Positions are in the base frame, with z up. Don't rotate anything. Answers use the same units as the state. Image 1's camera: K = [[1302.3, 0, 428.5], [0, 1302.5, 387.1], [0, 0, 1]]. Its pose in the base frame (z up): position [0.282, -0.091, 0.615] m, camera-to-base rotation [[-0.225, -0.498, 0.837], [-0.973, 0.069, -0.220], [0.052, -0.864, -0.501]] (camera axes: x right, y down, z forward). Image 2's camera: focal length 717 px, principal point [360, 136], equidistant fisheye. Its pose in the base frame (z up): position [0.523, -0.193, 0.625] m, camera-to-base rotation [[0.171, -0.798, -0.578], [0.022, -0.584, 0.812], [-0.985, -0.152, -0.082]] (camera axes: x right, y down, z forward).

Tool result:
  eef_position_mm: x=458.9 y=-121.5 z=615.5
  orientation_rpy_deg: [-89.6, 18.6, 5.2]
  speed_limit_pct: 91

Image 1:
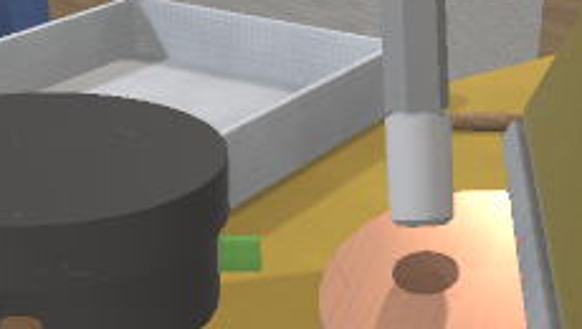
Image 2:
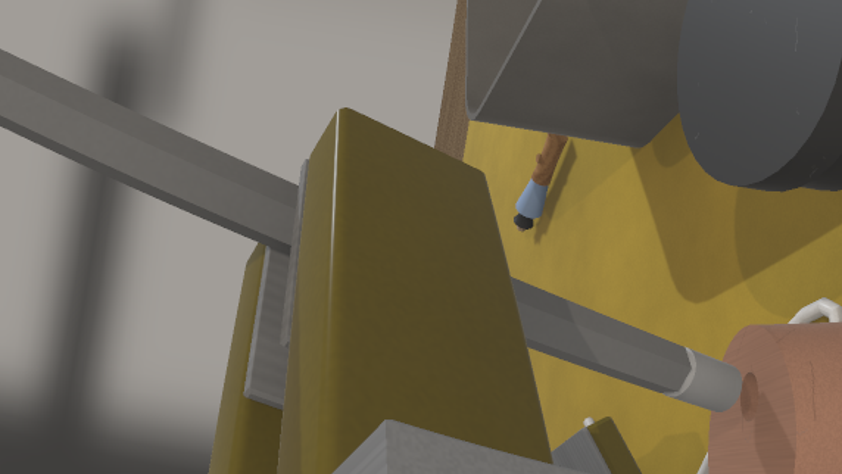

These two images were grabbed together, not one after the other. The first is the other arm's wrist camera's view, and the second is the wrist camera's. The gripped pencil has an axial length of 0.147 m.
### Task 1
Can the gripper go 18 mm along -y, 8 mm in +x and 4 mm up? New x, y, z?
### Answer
x=466.9 y=-139.5 z=619.5
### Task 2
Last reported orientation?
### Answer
[-89.6, 18.6, 5.2]
